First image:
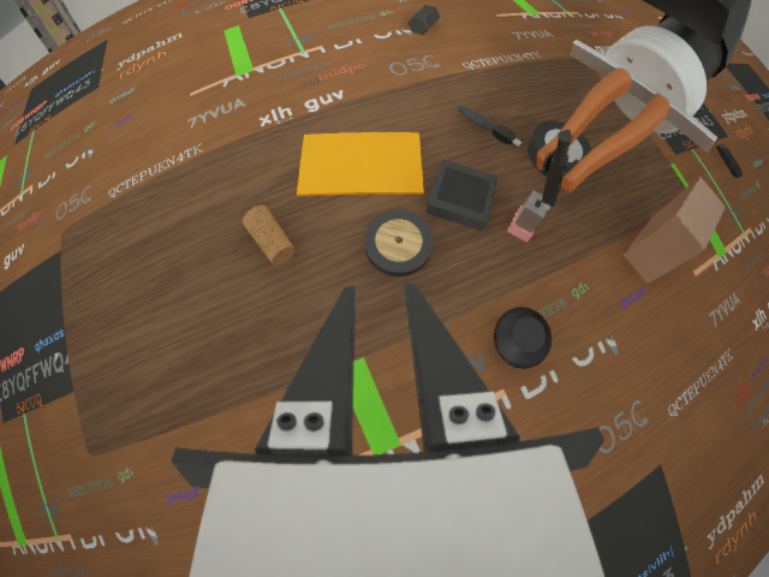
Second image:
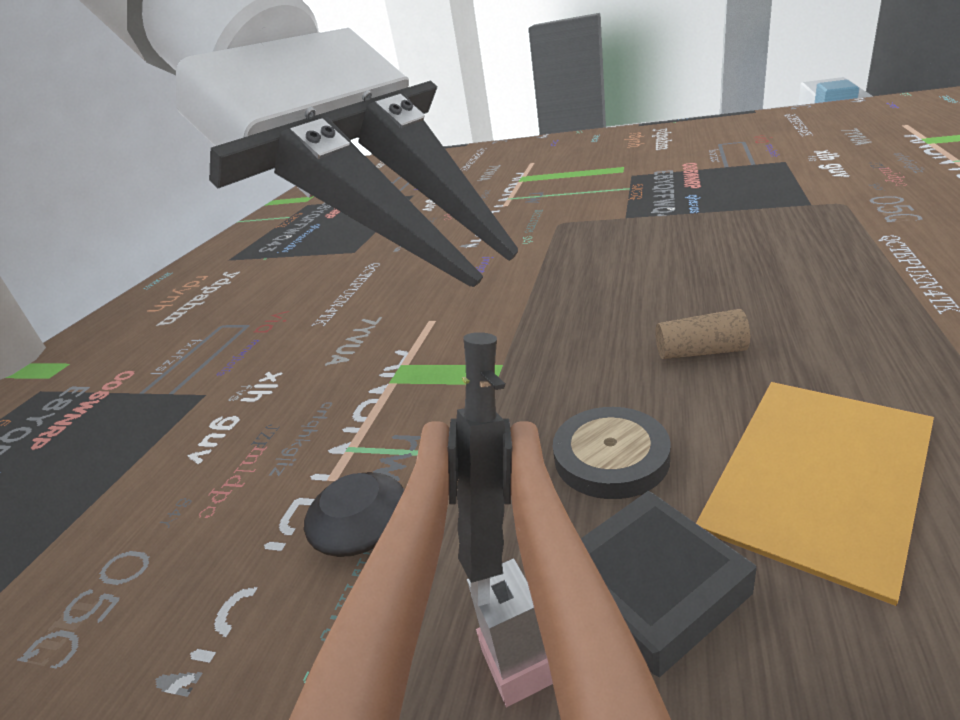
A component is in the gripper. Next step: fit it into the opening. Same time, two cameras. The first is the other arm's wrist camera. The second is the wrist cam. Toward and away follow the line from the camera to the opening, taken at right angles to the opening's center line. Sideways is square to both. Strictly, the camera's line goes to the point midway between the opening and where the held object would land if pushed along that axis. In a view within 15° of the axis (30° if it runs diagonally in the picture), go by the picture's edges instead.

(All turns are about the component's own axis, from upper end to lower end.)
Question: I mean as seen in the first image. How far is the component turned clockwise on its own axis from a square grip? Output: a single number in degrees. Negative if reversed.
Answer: -21.1
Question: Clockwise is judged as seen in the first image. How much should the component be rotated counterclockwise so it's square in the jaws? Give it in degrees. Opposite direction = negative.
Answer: -21.1
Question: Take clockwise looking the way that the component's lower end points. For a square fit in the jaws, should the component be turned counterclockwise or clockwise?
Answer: Clockwise
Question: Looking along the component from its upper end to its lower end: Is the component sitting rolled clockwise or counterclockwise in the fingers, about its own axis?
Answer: Counterclockwise
